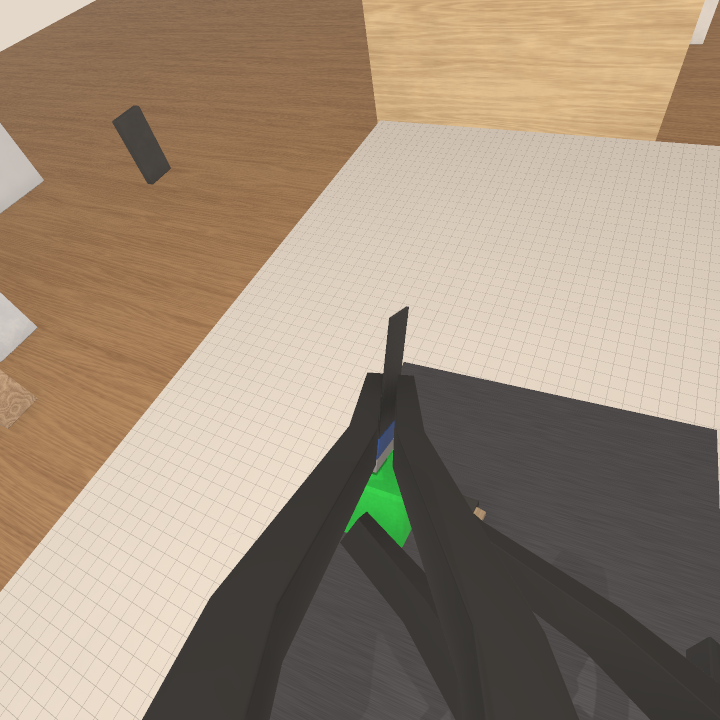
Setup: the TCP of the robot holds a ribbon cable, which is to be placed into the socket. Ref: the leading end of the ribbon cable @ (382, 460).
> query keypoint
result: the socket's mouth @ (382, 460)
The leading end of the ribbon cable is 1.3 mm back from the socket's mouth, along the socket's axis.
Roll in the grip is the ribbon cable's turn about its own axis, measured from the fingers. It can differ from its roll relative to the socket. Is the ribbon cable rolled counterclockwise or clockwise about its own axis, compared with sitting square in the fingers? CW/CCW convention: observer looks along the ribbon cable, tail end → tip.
Clockwise
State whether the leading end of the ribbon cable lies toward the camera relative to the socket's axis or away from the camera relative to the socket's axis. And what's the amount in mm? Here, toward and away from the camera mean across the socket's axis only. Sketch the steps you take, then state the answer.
Tip at (382, 460), socket at (382, 460)
Gap along the axis ≈ 1.3 mm
Pushed straight in, it lands at (382, 464)
Its miss has a component of 3.4 px toward the camera
Scale that way ≈ 2.11 px/mm
Offset = 3.4 / 2.11 = 1.6 mm
=> Toward, 1.6 mm
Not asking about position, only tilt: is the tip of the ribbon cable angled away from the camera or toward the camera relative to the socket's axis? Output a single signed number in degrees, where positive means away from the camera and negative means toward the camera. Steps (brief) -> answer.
Tip at (382, 460)
30 mm back along its center line: (394, 356)
If it were straight, that would be at (394, 356)
The difference has a component of 0.3 px away from the camera
At about 1.48 px/mm, that's 0.3 / 1.48 = 0.2 mm
Its tail end leans asin(0.2 / 30) = 0° that way
=> 0
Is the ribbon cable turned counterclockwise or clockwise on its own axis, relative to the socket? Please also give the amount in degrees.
0°
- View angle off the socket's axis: 56°
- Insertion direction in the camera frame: [-0.07, 0.92, 0.38]
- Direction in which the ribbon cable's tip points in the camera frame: [-0.08, 0.93, 0.37]
